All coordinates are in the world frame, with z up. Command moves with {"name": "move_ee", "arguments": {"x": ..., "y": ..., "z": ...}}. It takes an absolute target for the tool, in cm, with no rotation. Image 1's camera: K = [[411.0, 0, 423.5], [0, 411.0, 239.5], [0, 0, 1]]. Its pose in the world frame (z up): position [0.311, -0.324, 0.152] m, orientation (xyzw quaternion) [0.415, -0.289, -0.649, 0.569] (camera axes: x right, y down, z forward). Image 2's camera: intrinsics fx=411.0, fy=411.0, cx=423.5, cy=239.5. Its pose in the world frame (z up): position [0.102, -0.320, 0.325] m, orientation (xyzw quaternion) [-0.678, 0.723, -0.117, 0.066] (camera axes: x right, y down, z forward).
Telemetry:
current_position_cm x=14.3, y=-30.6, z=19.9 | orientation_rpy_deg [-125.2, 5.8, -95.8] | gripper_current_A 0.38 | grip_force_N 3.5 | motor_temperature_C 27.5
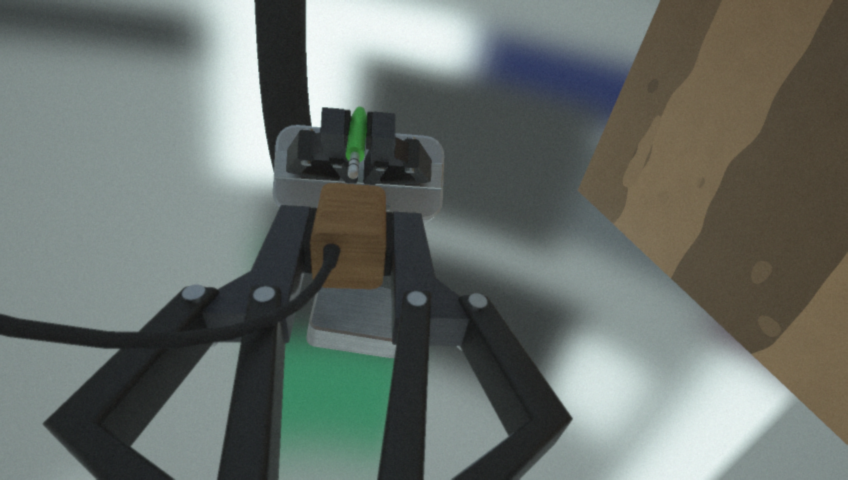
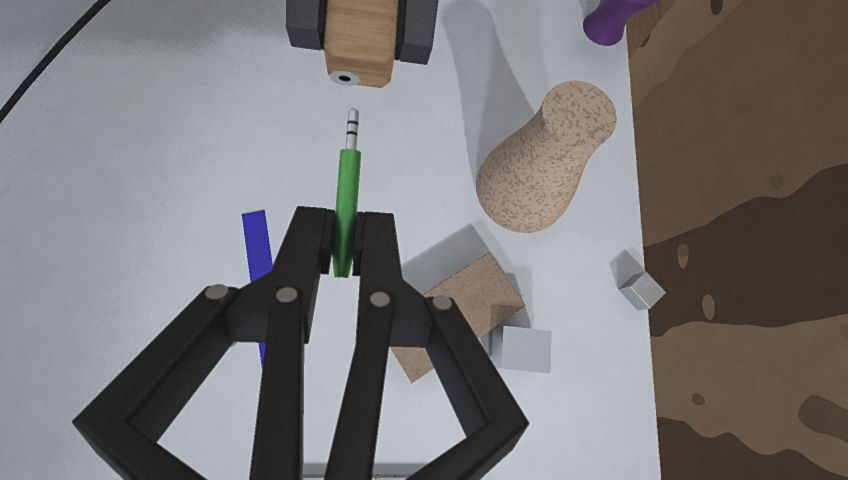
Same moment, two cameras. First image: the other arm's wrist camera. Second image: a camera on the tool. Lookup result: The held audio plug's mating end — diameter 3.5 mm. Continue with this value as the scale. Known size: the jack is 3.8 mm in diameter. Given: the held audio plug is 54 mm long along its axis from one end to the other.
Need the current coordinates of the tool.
x=14.3, y=-30.6, z=19.9
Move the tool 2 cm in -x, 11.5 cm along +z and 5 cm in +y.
{"name": "move_ee", "arguments": {"x": 12.3, "y": -25.6, "z": 31.4}}
